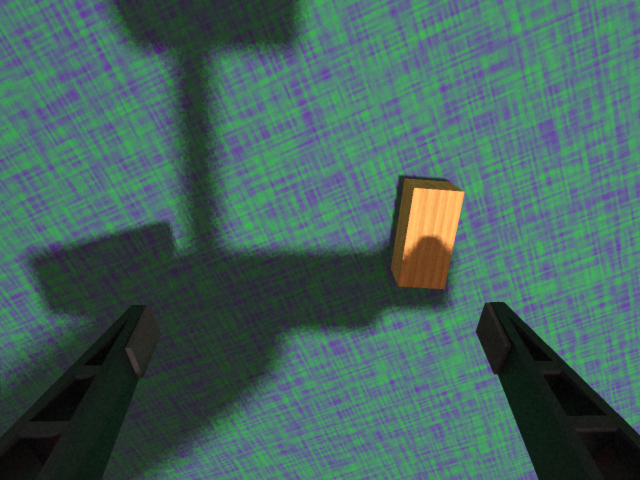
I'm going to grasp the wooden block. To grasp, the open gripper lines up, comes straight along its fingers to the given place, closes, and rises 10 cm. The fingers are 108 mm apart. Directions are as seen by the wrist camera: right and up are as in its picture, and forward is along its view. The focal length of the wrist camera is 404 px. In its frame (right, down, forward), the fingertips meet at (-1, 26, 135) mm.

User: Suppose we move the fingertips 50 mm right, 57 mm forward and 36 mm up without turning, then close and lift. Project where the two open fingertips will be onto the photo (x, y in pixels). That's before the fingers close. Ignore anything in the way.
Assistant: (310, 220) and (537, 219)

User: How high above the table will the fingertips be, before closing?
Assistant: 7 mm

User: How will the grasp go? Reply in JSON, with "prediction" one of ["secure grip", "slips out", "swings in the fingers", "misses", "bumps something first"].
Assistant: {"prediction": "secure grip"}

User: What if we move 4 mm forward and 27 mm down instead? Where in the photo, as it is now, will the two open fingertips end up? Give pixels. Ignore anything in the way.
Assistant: (160, 397) and (475, 394)

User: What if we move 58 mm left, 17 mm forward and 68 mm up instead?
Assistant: (19, 129) and (307, 127)

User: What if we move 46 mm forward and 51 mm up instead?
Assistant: (197, 186) and (439, 184)

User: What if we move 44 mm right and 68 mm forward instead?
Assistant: (298, 292) and (513, 291)

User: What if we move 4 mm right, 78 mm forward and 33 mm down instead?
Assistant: (224, 353) and (429, 351)

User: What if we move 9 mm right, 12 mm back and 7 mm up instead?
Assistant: (171, 305) and (526, 302)

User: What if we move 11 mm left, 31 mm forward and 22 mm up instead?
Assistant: (159, 251) and (422, 249)
